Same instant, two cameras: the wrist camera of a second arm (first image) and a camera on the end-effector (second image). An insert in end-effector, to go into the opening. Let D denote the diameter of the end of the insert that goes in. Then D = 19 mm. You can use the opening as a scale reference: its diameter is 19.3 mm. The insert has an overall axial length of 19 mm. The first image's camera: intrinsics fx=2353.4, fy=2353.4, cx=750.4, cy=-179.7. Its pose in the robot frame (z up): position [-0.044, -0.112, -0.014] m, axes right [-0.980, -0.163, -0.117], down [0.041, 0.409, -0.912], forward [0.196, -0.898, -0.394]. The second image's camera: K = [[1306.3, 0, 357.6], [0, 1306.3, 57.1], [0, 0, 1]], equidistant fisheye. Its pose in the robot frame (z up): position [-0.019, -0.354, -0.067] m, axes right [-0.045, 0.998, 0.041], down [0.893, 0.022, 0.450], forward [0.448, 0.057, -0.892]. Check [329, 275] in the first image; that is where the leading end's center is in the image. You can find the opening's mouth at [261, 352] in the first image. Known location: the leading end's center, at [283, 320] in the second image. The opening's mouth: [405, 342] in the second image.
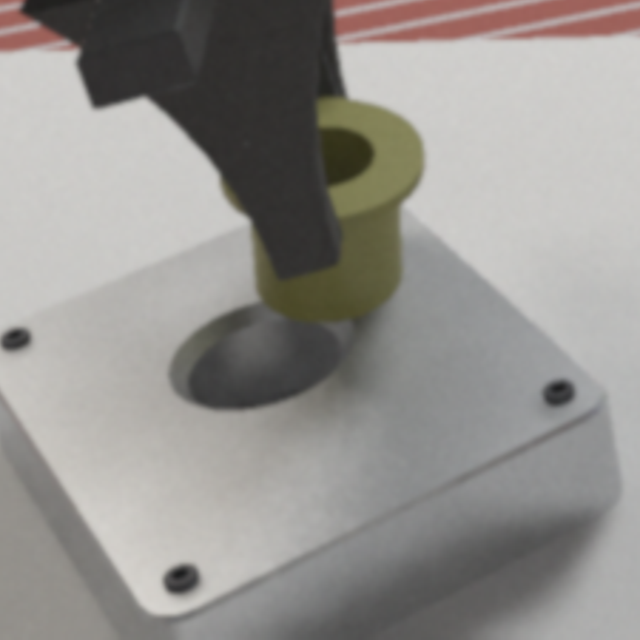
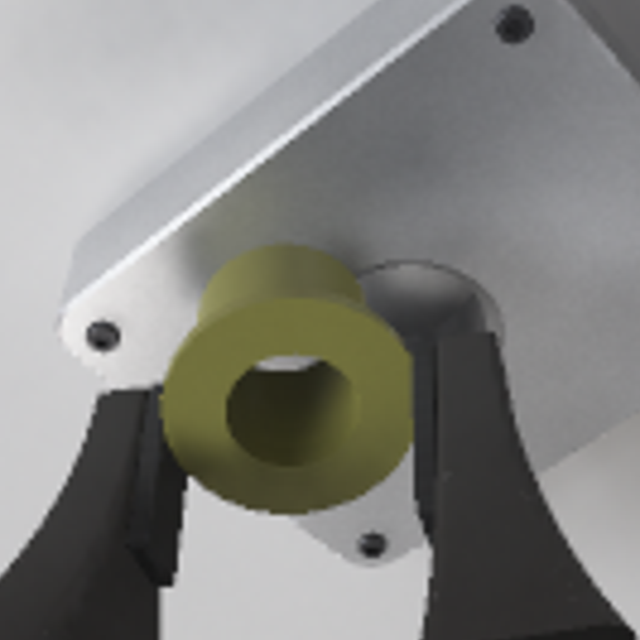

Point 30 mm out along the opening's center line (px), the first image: [211, 146]
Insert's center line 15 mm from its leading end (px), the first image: [323, 181]
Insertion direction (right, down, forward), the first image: [0.12, 0.91, 0.39]
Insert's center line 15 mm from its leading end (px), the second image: [290, 391]
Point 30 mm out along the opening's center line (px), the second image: [426, 535]
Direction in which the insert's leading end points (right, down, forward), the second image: [-0.10, -0.30, 0.95]
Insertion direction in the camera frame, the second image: [-0.04, -0.45, 0.89]
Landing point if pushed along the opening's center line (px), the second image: [283, 310]
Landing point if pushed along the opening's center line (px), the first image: [331, 286]
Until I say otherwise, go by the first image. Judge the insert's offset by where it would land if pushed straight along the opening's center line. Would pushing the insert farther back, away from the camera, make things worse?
Yes
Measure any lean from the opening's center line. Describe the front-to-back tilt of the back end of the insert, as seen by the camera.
Leaning toward the camera
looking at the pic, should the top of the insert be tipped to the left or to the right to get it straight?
left
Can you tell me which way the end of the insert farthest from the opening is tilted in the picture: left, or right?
Right
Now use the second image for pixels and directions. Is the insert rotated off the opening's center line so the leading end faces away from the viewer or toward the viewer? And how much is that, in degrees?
Away, 9 degrees
